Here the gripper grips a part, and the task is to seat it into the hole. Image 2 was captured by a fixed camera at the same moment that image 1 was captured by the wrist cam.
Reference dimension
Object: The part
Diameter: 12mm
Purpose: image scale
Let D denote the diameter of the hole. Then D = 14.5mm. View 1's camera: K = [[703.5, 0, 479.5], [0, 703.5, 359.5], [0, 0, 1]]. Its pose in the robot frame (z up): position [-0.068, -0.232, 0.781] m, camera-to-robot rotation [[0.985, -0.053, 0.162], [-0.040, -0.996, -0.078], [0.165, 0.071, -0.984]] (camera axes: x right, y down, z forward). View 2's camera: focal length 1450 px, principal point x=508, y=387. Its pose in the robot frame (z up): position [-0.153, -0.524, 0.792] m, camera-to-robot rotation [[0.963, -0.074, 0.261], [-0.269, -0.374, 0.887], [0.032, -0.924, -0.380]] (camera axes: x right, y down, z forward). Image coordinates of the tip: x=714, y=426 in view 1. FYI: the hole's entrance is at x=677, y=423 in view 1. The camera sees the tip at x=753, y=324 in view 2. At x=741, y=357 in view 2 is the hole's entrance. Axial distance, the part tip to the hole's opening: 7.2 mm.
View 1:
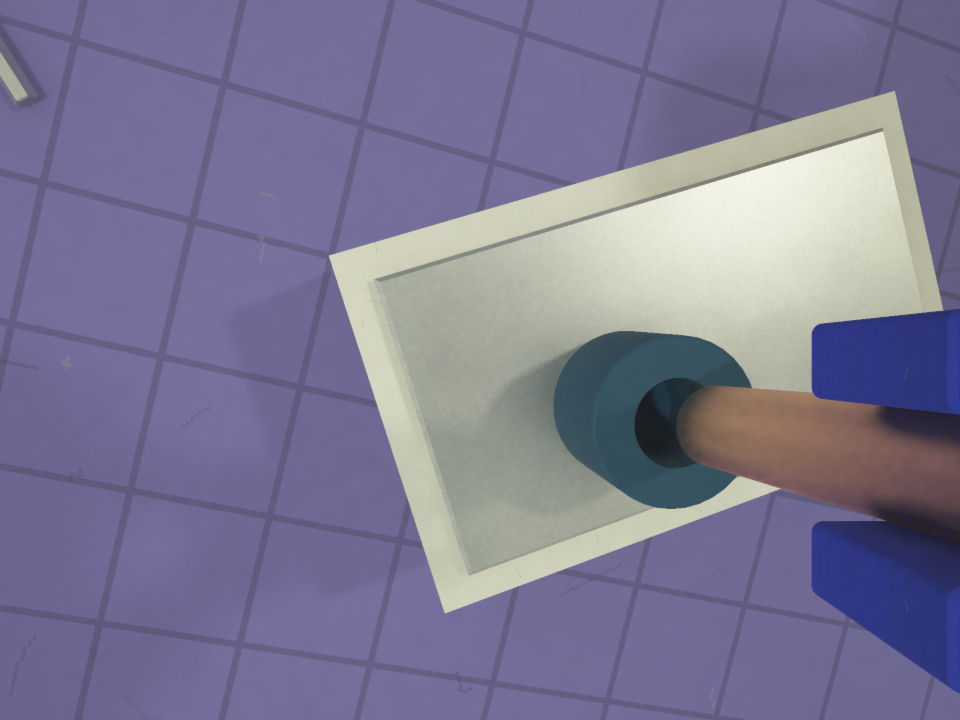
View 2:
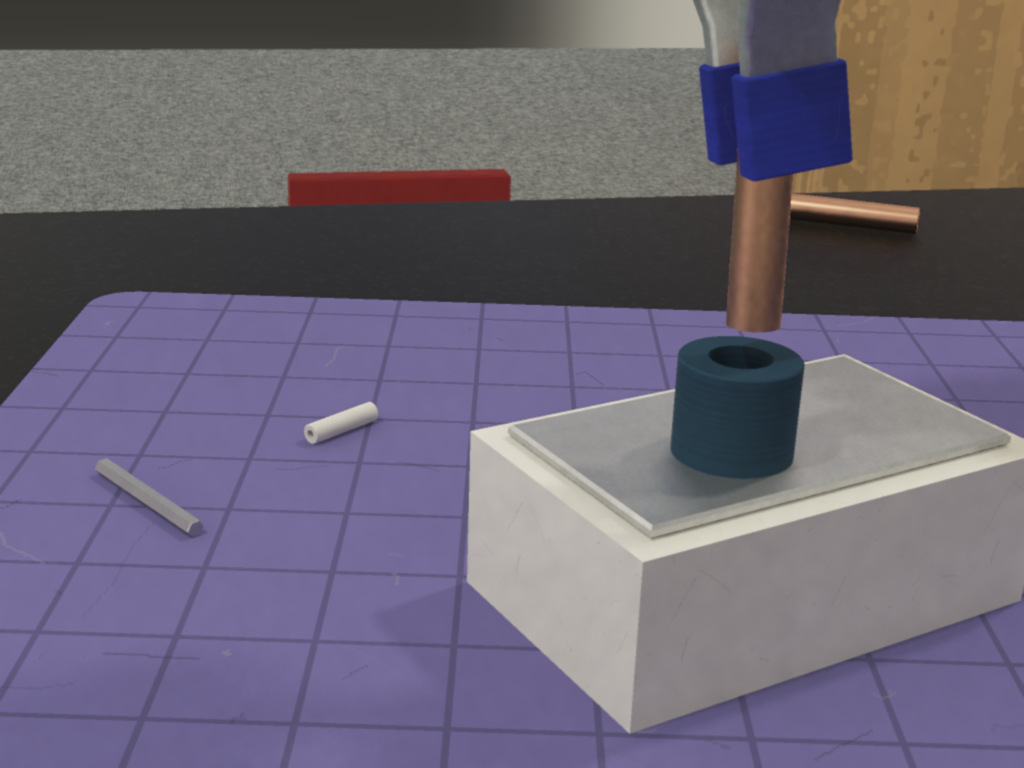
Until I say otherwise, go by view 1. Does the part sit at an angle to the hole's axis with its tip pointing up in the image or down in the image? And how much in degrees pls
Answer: down, 4°
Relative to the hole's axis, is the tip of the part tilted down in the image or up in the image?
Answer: down
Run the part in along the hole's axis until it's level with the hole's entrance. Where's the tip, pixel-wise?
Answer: x=691, y=418
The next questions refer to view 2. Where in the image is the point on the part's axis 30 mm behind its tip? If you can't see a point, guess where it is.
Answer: x=763, y=189
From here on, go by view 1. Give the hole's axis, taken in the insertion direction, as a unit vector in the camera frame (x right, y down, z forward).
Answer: [-0.17, -0.07, 0.98]
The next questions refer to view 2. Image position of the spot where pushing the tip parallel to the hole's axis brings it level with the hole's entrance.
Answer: x=750, y=355
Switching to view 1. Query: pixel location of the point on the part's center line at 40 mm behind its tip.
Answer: x=930, y=466
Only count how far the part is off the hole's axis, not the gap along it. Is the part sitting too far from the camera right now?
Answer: Yes
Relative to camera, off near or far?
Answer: Far
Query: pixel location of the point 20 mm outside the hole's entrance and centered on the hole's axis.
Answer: x=745, y=447
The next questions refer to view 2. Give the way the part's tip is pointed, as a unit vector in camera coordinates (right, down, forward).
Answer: [-0.02, 0.95, 0.32]
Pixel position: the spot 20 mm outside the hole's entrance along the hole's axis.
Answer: x=749, y=270
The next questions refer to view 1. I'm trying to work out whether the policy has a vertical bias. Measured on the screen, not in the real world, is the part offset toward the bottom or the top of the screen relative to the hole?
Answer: Top
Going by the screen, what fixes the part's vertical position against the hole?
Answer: Bring it lower
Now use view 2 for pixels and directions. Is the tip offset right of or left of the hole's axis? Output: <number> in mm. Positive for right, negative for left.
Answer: +2
